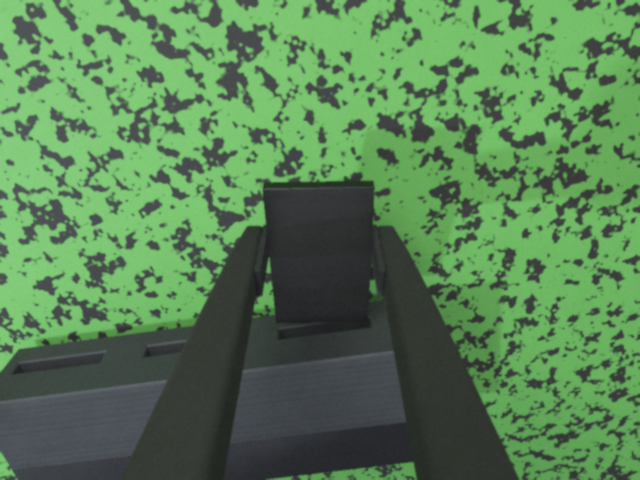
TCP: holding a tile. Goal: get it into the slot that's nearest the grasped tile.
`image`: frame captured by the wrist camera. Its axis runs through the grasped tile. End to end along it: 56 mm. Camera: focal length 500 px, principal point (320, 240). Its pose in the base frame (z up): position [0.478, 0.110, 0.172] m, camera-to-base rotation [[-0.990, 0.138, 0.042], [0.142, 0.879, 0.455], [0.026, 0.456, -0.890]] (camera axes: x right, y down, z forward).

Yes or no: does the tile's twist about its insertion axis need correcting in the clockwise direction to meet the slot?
No
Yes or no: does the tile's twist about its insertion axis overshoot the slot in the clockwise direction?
Yes
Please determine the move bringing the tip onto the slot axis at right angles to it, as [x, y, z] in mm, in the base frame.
[0.0, 0.0, -5.1]
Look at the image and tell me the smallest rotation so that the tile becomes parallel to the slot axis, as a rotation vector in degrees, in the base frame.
[9, 0, 7]
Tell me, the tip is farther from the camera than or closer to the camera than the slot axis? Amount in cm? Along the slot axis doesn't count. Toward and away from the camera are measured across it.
Closer, 0.51 cm
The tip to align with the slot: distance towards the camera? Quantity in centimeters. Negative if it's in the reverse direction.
-0.51
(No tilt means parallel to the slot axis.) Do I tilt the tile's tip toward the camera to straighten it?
Yes.
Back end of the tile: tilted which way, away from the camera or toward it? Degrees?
Toward the camera, 10°
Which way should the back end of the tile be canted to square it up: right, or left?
It should be canted left.
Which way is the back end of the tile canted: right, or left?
It's canted right.
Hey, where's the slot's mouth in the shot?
(324, 327)
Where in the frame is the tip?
(321, 318)
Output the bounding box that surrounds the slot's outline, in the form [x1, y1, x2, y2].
[278, 316, 371, 338]
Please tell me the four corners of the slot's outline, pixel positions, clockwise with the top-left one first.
(279, 328), (369, 316), (371, 326), (278, 338)
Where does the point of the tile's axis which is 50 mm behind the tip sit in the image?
(318, 201)
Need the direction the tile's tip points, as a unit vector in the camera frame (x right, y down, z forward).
[0.02, 0.80, 0.59]
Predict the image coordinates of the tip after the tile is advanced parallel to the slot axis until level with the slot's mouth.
(324, 335)
